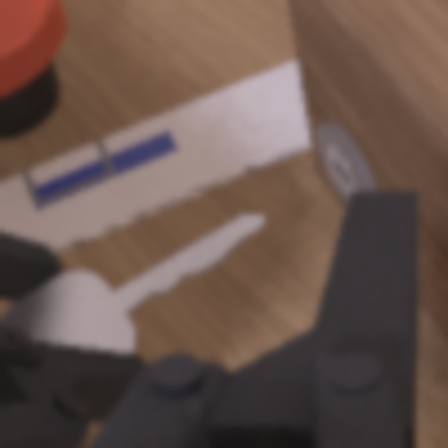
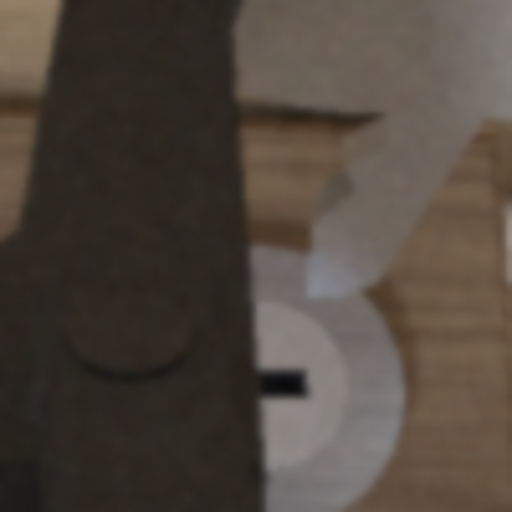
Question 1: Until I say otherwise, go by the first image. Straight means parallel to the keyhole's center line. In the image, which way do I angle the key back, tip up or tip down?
Tip down

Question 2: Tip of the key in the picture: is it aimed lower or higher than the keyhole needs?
higher

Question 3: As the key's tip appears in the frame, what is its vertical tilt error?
Tip tilted up

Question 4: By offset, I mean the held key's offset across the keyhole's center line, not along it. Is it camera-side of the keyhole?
No.

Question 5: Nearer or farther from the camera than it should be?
farther

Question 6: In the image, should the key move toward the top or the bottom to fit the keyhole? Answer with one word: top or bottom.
top

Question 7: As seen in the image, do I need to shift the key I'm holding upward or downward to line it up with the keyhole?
upward

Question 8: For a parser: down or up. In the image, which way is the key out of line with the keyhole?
down
